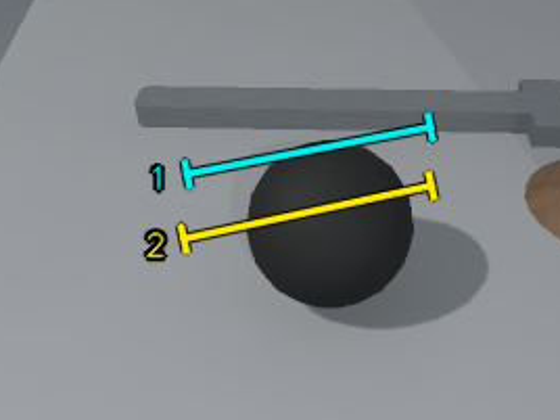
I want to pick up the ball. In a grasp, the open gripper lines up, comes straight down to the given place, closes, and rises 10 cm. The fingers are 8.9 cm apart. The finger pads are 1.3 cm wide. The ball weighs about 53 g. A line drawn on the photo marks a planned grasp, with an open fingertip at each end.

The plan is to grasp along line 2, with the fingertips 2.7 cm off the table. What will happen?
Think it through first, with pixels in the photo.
Open fingertips: (183, 238) and (431, 185)
Way in: clear.
The fingers overlap it by 2.8 cm from their tips.
Width at the pads: 5.5 cm
Once gripped, the pads press on it head-on.
Weight: about 53 g
Center of mass: (329, 224), 1.0 cm horizontally from the middle of where it's gripped
The pads can hold that.
Answer: It's held firmly, and lifts cleanly.
